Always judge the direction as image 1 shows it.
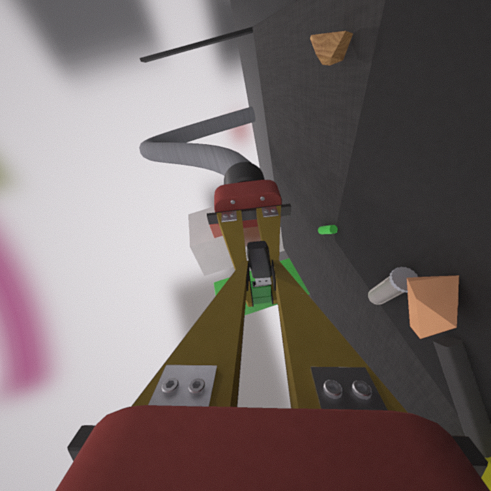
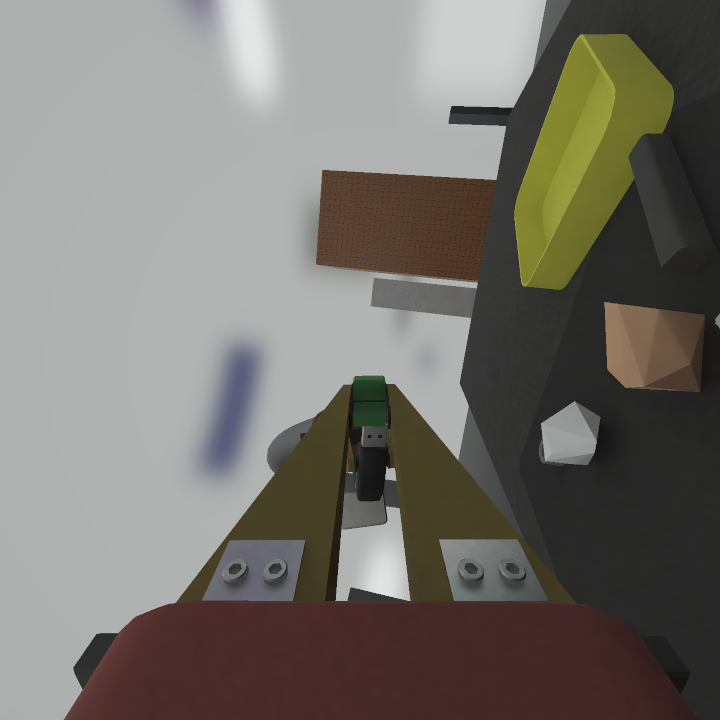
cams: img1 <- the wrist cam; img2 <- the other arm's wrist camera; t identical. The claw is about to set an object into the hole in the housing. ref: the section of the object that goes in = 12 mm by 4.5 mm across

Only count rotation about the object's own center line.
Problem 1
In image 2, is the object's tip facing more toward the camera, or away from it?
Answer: Toward
